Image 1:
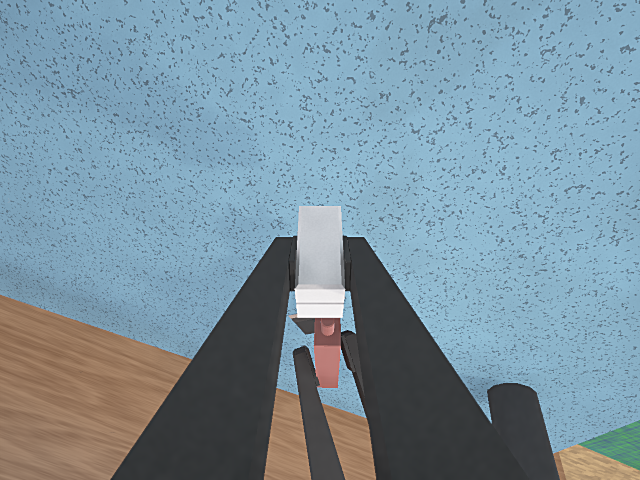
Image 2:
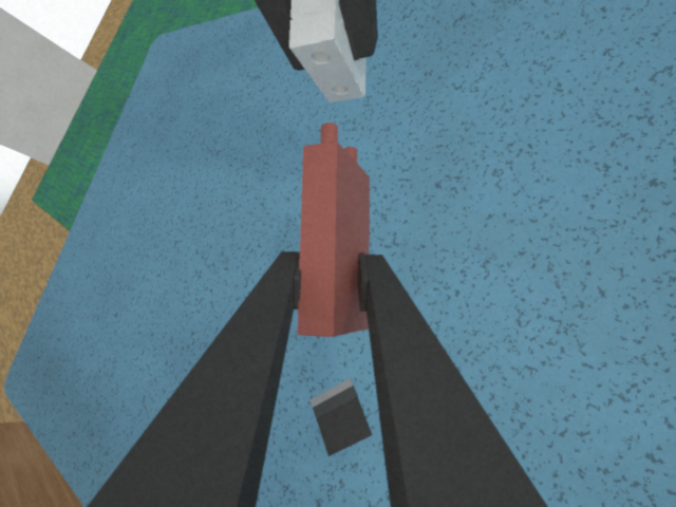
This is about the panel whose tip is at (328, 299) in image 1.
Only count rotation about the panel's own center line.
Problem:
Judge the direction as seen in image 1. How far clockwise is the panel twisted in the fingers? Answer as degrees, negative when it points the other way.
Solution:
23
